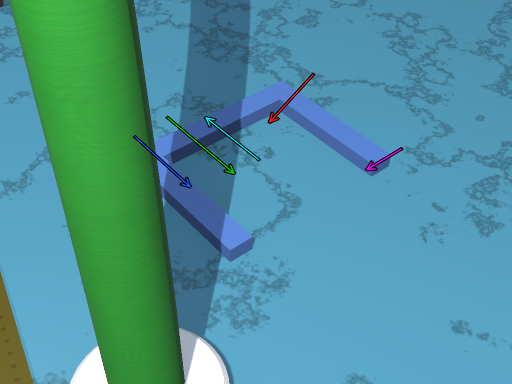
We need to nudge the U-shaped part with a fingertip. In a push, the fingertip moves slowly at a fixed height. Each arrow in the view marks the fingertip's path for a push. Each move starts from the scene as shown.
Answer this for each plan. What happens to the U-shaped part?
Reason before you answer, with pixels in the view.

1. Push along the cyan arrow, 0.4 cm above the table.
Center of mass: [245, 149]
Path: [258, 159] to [206, 117]
Looking along the push, its line passes 0.1 cm right of the center of mass.
That leaves almost no lever to turn it.
Answer: It slides along with almost no turn.

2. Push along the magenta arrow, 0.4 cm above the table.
Center of mass: [245, 149]
Path: [401, 148] to [366, 169]
Looking along the push, its line passes 7.7 cm left of the center of mass.
Pushing on the left turns it clockwise.
Answer: It slides, and turns clockwise by about 10° (seen from above).
